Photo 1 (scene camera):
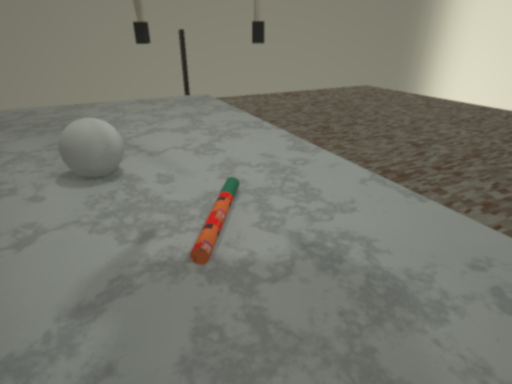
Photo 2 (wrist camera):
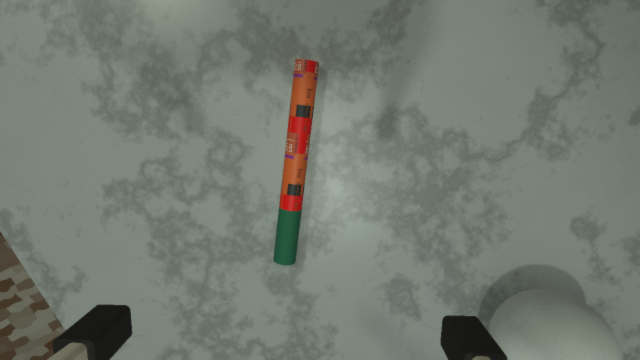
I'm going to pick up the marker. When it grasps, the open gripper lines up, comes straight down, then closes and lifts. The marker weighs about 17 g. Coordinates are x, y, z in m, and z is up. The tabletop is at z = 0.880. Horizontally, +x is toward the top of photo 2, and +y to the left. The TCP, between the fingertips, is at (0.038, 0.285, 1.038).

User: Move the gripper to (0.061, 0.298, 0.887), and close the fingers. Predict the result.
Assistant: It's held firmly, and lifts cleanly.

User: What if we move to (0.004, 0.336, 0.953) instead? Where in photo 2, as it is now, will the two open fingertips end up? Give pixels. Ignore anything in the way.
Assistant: (131, 286) and (291, 291)

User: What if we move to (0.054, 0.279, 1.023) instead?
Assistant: (172, 247) and (446, 255)
